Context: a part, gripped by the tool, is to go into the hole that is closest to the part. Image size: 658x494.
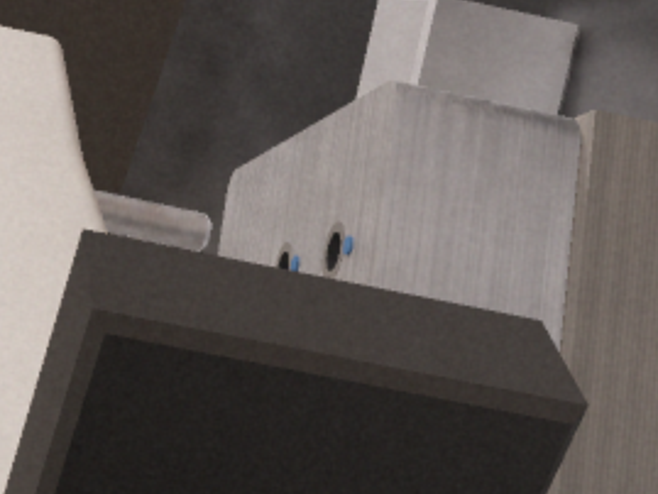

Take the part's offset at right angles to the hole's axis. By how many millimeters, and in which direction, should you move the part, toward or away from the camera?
3.1 mm away from the camera
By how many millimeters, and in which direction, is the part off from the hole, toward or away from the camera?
3.1 mm toward the camera
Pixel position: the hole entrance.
(333,251)
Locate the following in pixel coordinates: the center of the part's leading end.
(207,233)
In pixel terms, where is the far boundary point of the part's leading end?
(204,233)
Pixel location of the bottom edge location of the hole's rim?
(329,271)
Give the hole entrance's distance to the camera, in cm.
18.6 cm
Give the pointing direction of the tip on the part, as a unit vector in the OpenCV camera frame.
[0.97, 0.21, 0.07]
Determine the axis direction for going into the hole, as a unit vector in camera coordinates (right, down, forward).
[0.97, 0.20, 0.10]
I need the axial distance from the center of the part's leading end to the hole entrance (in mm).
14.6 mm
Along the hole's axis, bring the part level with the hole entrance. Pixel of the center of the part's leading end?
(341,260)
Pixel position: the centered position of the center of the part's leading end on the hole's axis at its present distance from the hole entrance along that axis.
(201,225)
